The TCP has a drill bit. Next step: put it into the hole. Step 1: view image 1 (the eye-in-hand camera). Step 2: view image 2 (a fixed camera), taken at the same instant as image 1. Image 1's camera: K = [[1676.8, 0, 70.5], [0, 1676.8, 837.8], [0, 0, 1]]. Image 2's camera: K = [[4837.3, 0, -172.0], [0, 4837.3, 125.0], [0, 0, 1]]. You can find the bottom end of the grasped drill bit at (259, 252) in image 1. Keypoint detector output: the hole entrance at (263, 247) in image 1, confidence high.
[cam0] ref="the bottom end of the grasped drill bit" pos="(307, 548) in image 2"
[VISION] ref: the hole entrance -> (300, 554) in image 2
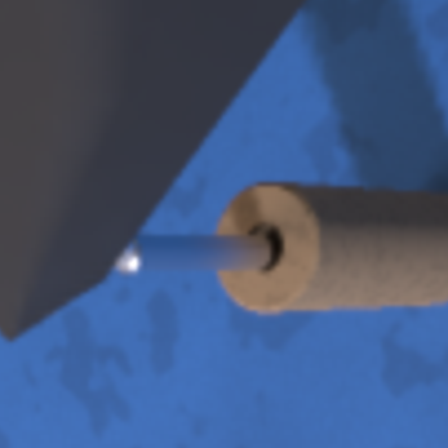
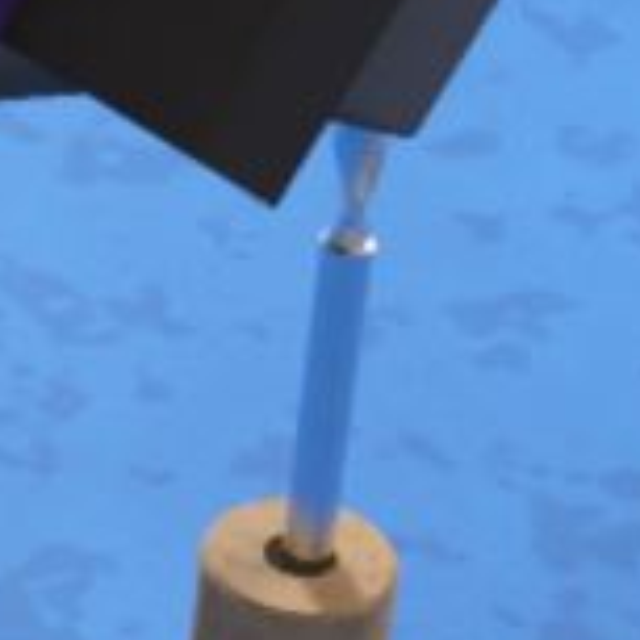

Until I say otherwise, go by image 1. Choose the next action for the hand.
It's lined up and straight, so slide it straight in.
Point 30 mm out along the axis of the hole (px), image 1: (71, 245)
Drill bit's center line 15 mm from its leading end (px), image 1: (170, 252)
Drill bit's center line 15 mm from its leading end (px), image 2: (334, 340)
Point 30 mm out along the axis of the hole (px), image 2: (357, 128)
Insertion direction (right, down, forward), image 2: [-0.05, 0.84, 0.54]
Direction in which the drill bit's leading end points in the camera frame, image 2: [-0.05, 0.84, 0.54]
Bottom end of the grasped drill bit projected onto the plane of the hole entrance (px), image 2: (307, 550)
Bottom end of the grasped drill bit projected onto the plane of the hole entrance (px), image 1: (260, 252)
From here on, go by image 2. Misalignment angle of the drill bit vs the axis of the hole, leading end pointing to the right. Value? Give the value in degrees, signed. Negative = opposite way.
0
